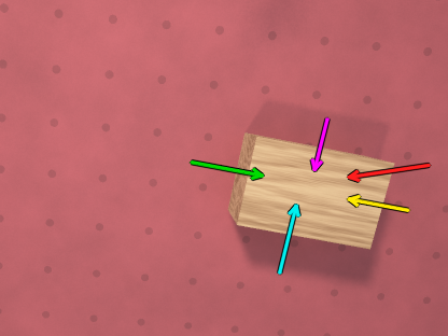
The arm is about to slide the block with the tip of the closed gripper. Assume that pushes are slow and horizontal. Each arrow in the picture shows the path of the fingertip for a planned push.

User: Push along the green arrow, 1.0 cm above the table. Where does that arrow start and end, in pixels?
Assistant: From [192, 162] to [261, 175]

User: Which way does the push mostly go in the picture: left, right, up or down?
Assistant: right

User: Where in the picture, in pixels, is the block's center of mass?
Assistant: [304, 188]

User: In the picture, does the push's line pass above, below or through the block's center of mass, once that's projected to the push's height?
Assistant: Through it

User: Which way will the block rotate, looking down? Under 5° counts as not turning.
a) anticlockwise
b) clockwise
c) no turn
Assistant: c
